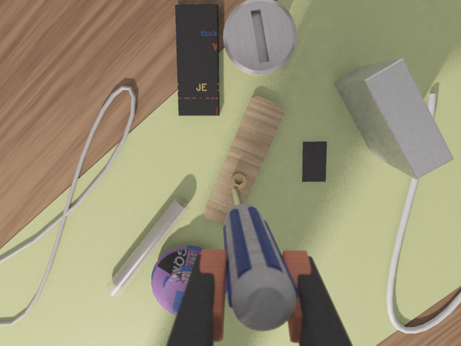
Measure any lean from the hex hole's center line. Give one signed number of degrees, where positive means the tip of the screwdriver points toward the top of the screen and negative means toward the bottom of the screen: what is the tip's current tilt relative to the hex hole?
-2.8
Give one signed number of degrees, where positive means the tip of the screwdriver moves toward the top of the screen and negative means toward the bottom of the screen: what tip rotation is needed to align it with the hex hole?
2.8
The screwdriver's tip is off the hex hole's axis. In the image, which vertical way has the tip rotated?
Down
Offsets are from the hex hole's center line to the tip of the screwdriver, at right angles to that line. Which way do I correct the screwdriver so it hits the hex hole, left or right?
right
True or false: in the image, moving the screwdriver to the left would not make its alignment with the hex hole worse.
False
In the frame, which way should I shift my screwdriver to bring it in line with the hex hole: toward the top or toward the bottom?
bottom
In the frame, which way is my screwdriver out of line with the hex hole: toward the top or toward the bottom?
top
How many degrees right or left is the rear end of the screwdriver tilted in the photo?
4.7° right.
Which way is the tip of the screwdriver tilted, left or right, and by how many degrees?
Left, 4.7 degrees
